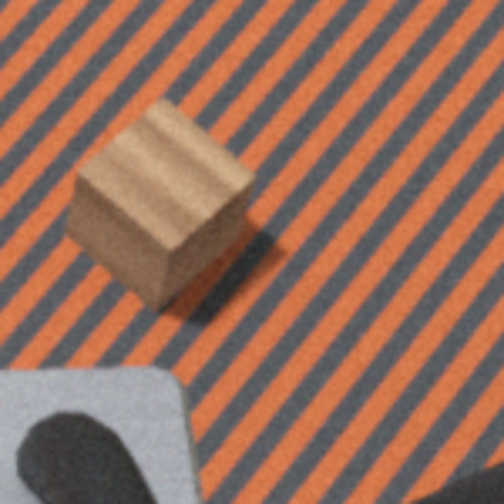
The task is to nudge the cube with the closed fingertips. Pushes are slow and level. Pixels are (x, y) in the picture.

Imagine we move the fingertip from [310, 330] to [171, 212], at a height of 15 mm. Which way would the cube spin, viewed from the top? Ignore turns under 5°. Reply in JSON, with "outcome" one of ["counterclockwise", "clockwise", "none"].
{"outcome": "none"}
